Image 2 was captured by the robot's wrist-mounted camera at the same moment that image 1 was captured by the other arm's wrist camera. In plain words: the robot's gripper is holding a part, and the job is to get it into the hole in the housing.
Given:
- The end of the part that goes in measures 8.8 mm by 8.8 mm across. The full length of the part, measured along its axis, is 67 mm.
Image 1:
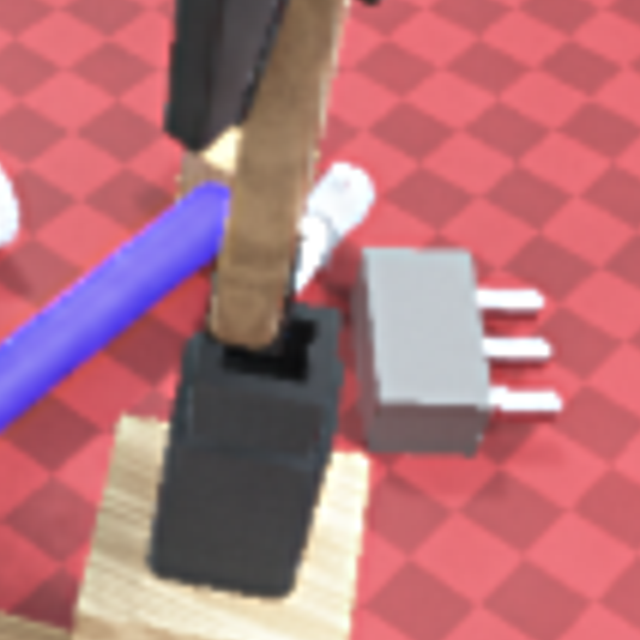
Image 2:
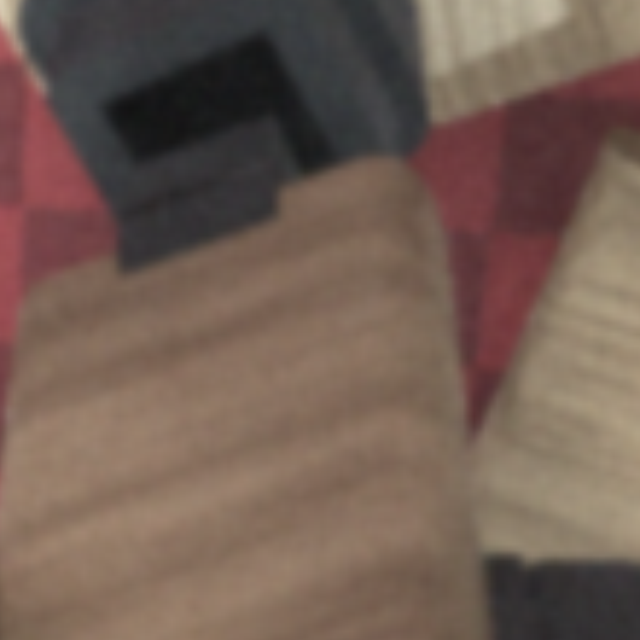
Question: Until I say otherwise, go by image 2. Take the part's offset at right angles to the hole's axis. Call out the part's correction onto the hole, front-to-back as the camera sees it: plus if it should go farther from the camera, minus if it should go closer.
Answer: -3 mm
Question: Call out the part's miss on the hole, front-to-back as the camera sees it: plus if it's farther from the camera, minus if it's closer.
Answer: +3 mm
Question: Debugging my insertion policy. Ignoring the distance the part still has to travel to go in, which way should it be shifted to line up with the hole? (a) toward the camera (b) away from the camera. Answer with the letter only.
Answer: a
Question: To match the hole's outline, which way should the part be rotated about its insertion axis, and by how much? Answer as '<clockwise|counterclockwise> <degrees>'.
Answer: counterclockwise 4
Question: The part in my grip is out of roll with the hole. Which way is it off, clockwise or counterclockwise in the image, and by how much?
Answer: Clockwise, by 4°.
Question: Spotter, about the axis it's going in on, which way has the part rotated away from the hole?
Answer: Clockwise
